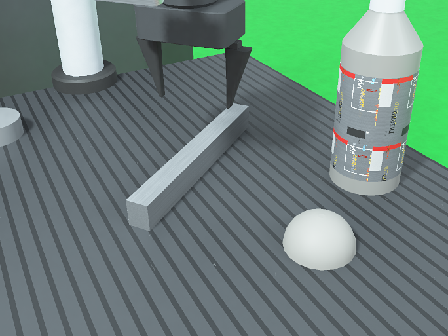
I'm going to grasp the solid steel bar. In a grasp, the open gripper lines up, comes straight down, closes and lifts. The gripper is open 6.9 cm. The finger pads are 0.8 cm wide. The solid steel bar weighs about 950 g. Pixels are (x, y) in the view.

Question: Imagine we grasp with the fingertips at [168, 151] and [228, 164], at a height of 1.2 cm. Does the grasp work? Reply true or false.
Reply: false
